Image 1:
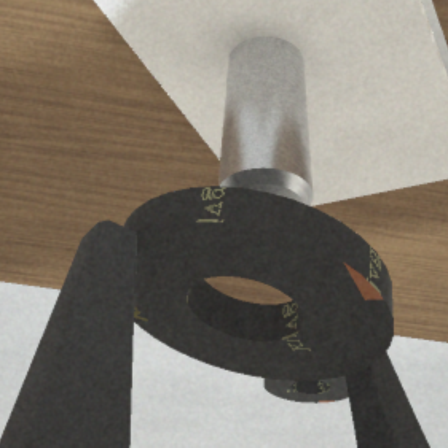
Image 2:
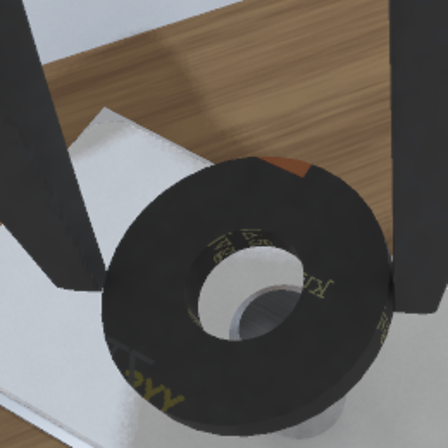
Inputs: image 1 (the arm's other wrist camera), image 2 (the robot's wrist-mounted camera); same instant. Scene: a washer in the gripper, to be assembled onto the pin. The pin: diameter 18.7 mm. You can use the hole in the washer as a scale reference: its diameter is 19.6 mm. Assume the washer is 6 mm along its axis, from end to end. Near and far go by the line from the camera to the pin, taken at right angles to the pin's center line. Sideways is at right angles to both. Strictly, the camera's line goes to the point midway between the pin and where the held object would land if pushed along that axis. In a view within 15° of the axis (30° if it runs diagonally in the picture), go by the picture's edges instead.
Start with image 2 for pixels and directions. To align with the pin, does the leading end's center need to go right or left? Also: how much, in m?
Right, 0.0025 m
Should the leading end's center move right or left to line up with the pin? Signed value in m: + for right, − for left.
+0.0025
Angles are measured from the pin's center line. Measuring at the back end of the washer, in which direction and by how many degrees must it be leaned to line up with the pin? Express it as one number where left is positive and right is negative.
-8.8°
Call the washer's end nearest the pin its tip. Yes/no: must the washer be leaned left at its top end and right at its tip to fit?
no
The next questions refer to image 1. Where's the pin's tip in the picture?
(265, 205)
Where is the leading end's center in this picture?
(250, 273)
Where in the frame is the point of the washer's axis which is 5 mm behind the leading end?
(245, 302)
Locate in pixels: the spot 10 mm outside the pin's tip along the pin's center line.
(264, 257)
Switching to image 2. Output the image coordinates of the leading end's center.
(255, 299)
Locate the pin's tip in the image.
(280, 326)
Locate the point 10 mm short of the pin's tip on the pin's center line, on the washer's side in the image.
(272, 302)
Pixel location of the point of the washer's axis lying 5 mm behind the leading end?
(246, 286)
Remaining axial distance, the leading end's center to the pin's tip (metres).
0.0131 m
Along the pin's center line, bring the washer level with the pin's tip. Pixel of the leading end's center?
(266, 330)
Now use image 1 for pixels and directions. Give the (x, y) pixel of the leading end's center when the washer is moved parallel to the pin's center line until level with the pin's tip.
(252, 202)
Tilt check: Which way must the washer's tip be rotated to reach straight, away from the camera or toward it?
The tip must be rotated 4.1° toward the camera.
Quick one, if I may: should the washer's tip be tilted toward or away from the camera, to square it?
Toward
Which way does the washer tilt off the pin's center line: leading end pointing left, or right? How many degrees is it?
Right, 7.9°
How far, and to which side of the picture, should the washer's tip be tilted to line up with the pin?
7.9° to the left
